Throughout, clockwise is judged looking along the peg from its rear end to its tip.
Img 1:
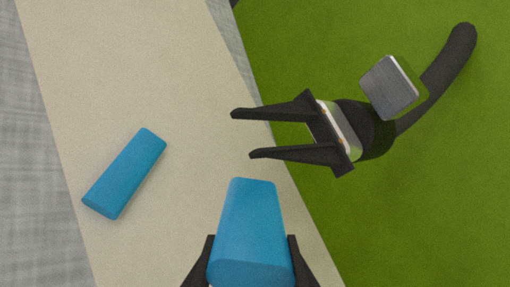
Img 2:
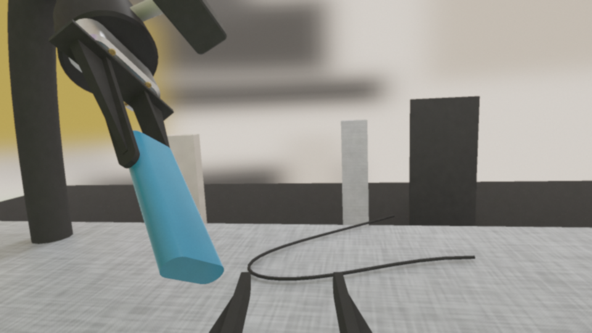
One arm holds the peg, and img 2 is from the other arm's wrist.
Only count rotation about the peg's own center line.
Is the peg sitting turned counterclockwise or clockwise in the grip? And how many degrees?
9° clockwise

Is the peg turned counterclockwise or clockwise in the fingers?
Clockwise
